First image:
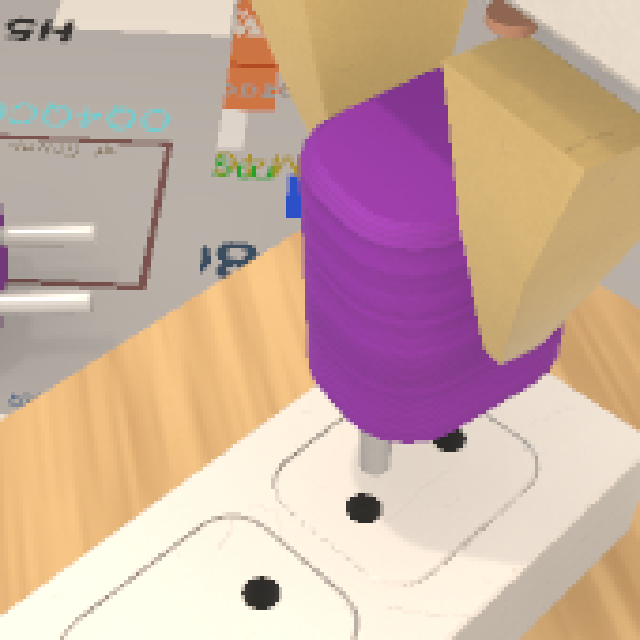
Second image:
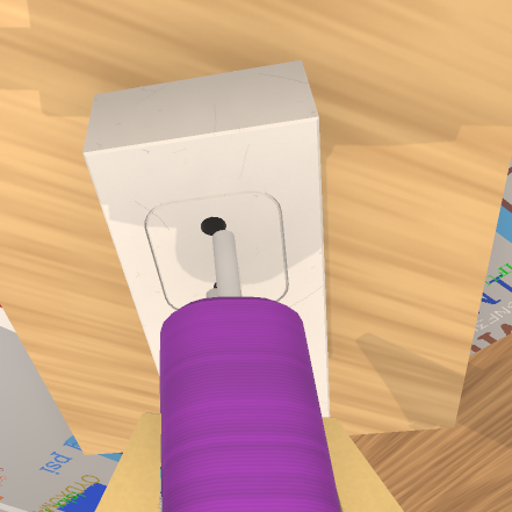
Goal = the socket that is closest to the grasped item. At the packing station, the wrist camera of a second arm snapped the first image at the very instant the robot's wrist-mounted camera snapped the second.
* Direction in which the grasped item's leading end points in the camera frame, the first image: [0.05, 0.69, 0.72]
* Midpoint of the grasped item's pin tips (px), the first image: (427, 434)
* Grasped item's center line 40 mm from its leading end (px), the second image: (238, 456)
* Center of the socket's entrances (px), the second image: (219, 258)

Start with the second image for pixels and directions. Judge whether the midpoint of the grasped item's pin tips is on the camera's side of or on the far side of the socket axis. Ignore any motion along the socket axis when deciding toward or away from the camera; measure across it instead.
Camera's side
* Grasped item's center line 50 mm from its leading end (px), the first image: (443, 188)

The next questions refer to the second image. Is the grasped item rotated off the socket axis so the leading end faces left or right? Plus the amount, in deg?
Left, 2 degrees

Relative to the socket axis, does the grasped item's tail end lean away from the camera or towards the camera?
Away

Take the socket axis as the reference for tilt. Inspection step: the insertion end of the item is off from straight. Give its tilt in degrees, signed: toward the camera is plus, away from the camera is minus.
6°
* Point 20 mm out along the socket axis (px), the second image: (224, 331)
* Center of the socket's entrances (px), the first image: (407, 472)
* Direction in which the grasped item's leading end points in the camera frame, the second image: [-0.01, -0.74, 0.68]
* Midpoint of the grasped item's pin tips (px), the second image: (219, 265)
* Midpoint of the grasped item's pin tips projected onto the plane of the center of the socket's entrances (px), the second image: (217, 246)
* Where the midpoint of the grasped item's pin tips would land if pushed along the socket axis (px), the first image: (424, 459)

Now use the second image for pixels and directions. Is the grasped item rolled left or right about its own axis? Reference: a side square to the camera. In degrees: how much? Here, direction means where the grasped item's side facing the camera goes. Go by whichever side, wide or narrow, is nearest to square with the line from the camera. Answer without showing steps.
Right, 8 degrees
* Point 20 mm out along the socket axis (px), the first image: (419, 380)

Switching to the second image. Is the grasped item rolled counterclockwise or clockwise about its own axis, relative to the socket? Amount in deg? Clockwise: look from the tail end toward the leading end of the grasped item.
Clockwise, 12 degrees

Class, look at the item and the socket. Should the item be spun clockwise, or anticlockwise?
anticlockwise
